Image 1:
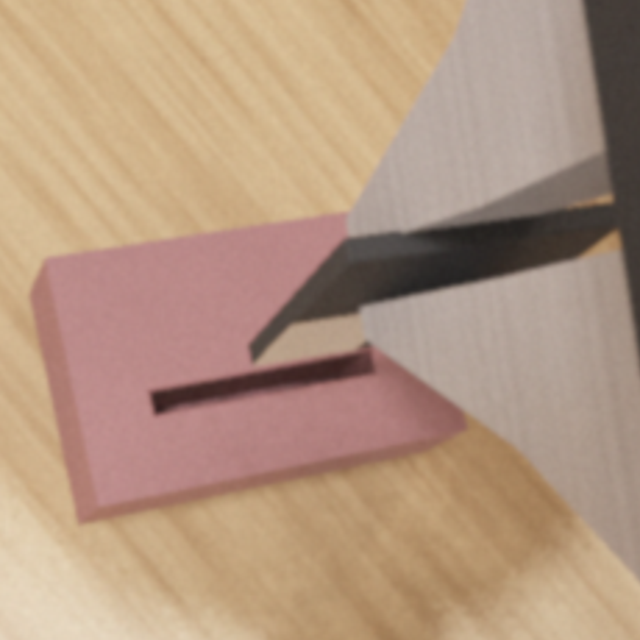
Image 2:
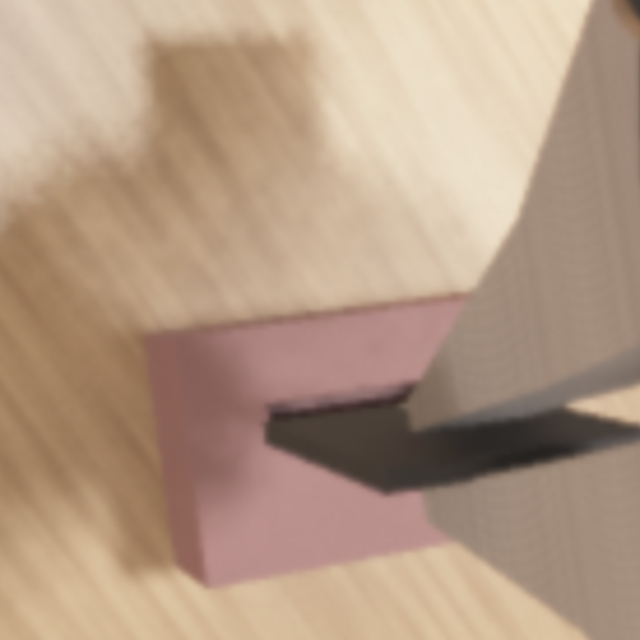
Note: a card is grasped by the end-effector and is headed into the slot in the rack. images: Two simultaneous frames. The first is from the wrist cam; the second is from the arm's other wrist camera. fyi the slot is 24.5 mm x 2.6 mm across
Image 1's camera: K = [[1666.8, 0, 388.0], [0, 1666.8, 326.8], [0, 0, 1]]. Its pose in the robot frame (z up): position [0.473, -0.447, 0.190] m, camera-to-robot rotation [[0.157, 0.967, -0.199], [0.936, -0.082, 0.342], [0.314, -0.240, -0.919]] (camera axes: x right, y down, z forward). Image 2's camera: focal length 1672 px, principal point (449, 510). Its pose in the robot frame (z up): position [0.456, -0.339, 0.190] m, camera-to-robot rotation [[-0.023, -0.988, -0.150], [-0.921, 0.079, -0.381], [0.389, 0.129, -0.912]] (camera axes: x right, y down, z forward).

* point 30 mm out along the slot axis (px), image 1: (349, 310)
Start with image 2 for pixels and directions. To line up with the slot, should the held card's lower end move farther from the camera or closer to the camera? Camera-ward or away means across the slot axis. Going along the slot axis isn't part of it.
farther
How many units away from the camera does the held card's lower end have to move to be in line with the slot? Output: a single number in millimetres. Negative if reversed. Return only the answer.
5.7
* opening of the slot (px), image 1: (265, 381)
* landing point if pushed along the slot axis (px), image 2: (326, 404)
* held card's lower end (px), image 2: (384, 417)
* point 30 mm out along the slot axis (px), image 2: (496, 422)
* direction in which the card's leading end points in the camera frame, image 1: [-0.31, 0.27, 0.91]
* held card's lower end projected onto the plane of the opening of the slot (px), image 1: (318, 374)
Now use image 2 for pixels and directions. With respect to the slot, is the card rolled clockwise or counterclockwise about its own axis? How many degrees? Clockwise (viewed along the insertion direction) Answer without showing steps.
clockwise, 1°
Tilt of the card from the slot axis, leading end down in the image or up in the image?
up
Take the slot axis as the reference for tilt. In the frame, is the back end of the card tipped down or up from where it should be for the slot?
down
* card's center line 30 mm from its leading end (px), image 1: (480, 238)
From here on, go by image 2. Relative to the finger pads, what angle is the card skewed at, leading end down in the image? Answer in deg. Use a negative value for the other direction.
-13
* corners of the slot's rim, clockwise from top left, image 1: (149, 391), (370, 349), (376, 373), (154, 415)
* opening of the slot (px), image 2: (379, 399)
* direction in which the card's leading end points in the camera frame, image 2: [-0.39, -0.16, 0.91]
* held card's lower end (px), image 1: (368, 337)
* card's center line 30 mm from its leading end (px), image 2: (517, 457)
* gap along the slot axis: 17.1 mm
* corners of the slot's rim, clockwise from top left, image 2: (267, 403), (482, 371), (485, 395), (270, 428)
